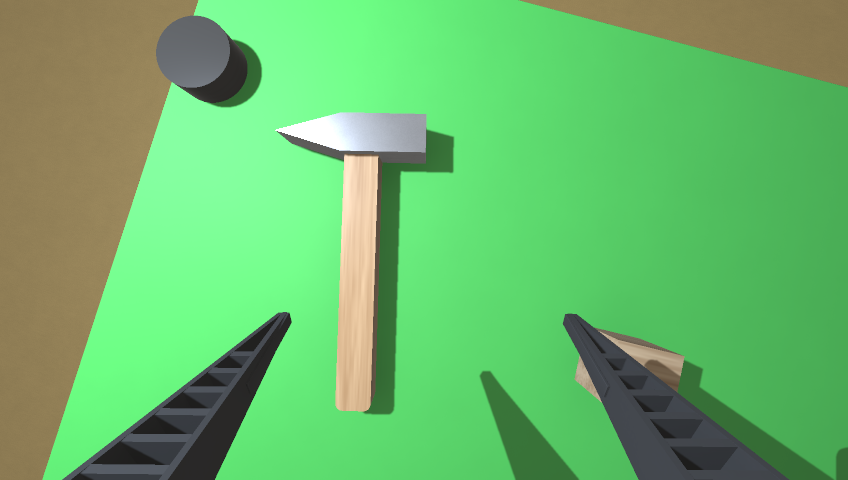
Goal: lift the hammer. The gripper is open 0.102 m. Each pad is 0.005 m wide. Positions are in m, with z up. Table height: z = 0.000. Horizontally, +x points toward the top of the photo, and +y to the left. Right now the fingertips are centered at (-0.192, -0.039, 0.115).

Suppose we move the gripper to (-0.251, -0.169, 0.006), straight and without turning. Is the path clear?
No.

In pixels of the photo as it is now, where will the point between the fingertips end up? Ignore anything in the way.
(610, 372)

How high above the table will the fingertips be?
0.006 m

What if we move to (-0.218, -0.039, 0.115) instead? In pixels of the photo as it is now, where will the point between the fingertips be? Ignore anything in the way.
(426, 389)

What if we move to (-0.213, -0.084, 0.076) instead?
(518, 346)

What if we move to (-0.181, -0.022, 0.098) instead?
(386, 285)

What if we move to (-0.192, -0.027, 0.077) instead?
(403, 302)
